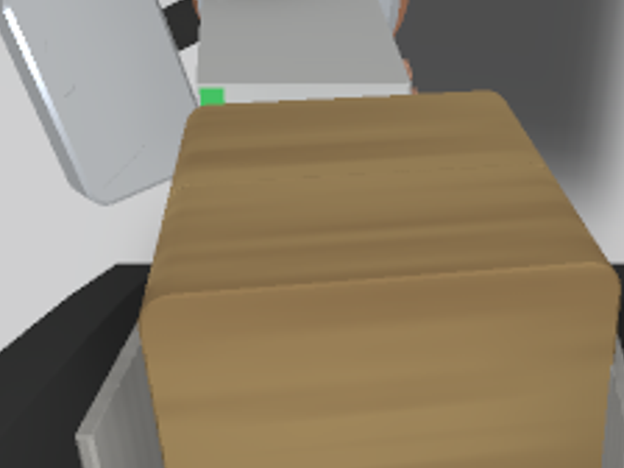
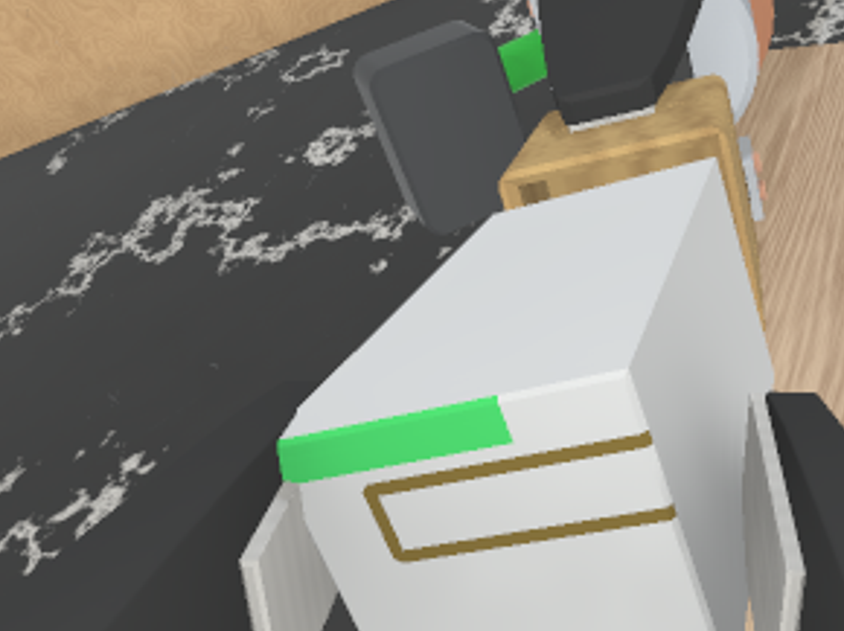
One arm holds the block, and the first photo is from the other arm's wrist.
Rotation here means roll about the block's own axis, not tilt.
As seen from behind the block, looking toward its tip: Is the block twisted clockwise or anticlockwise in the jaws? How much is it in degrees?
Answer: anticlockwise, 18°
